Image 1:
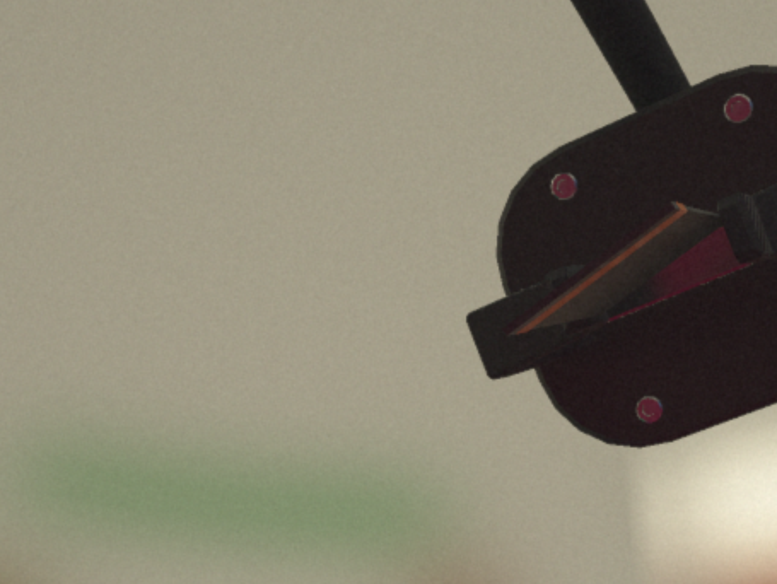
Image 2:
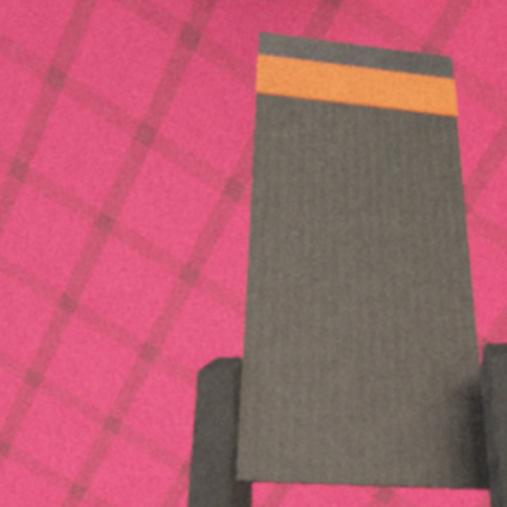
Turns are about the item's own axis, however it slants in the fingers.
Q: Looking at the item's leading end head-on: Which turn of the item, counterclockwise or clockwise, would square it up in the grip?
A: clockwise
